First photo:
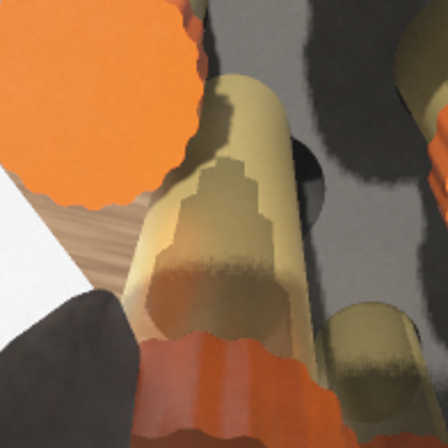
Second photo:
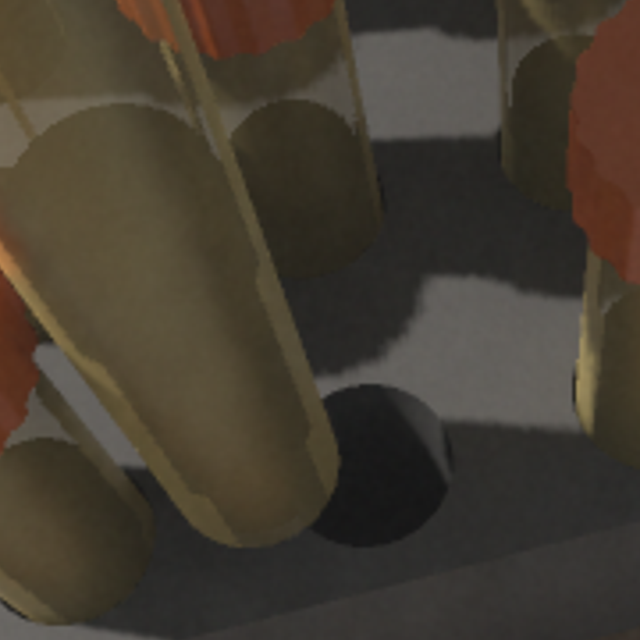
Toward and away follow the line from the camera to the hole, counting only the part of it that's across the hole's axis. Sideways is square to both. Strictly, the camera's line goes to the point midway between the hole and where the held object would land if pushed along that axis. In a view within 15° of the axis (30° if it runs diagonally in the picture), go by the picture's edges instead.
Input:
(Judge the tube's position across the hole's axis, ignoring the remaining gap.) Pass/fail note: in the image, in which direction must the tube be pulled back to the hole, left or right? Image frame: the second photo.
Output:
Right
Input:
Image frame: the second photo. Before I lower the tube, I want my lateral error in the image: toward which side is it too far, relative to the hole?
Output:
The left.
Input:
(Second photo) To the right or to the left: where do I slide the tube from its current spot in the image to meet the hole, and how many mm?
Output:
To the right, 13.2 mm
